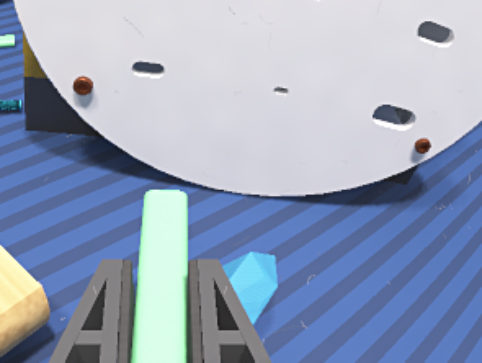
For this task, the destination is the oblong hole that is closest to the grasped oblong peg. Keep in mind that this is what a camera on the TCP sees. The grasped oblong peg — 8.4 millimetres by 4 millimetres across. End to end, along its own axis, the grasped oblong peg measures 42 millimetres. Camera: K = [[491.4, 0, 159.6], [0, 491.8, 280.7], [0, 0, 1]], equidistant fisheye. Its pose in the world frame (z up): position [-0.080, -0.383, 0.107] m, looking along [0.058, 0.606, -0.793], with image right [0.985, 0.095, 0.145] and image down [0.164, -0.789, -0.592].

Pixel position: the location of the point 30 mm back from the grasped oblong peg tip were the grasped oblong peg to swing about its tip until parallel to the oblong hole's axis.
[165, 332]
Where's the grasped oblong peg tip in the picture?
[165, 198]
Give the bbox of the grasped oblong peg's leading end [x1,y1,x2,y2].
[144, 189, 187, 205]
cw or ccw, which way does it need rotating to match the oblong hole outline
cw
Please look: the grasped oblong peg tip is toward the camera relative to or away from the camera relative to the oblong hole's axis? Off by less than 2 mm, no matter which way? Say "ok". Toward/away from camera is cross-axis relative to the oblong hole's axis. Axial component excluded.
ok
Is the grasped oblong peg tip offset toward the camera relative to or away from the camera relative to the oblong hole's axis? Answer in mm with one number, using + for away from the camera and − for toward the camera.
0.6
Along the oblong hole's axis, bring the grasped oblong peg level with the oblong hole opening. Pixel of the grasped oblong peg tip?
[166, 72]
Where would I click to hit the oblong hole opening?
[148, 69]
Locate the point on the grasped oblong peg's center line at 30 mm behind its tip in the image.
[160, 330]
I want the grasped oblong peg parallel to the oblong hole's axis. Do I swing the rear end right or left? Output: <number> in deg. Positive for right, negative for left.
1.5
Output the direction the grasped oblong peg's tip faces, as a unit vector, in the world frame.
[-0.06, 1.00, -0.02]
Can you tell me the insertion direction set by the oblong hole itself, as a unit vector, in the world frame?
[-0.09, 1.00, 0.00]
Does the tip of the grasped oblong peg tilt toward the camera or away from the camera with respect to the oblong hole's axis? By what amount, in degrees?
away, 1.1°
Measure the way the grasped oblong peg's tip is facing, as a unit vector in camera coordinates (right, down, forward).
[0.04, -0.79, 0.61]
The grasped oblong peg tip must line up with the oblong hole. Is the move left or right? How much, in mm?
left, 4.8 mm
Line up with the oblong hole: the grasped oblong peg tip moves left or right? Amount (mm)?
left, 4.8 mm
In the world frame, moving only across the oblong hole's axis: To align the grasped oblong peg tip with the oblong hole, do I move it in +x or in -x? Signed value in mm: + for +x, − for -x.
-4.8
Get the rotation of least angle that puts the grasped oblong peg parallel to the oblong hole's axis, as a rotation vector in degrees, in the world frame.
[1, 0, 2]
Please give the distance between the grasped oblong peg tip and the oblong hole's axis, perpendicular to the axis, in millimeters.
4.8 mm
